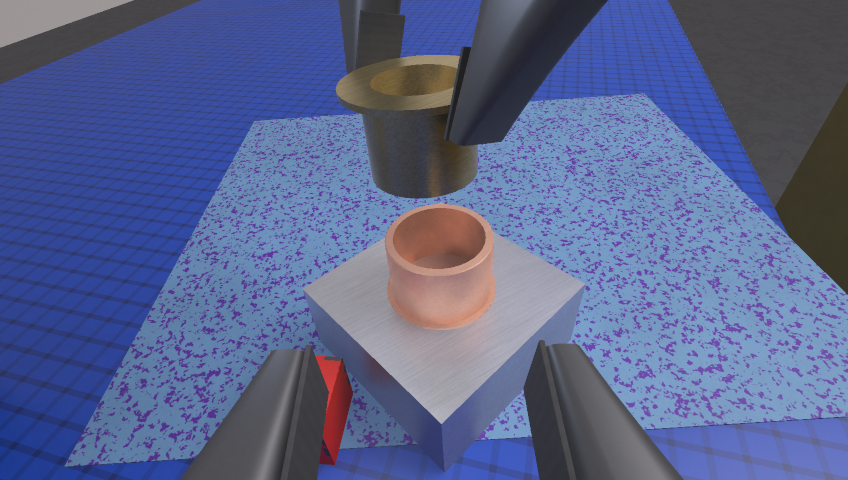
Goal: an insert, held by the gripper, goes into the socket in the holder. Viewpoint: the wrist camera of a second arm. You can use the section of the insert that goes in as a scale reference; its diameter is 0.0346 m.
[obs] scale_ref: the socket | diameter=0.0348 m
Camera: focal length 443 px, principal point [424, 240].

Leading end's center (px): [424, 170]
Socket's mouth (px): [439, 236]
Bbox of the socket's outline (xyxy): [392, 208, 485, 268]
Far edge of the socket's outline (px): [437, 208]
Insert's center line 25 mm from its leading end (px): [418, 94]
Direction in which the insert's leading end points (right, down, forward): [0.08, 0.79, 0.61]
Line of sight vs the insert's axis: 61°
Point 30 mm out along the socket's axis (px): [435, 167]
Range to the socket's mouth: 16.6 cm
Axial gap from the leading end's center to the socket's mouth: 30.2 mm
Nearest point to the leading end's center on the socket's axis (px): [435, 166]
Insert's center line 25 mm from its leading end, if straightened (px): [420, 96]
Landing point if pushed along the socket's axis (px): [429, 239]
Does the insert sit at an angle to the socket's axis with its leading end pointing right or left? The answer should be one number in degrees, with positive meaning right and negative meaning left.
1
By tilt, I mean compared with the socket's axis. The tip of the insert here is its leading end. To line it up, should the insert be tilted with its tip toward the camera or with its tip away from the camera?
Tilt it 3° with its tip away from the camera.
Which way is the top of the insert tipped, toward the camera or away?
away
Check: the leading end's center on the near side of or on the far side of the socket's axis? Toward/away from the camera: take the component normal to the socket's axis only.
Near side
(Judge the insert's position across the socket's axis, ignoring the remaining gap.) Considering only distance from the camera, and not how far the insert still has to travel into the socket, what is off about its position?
It is too close to the camera
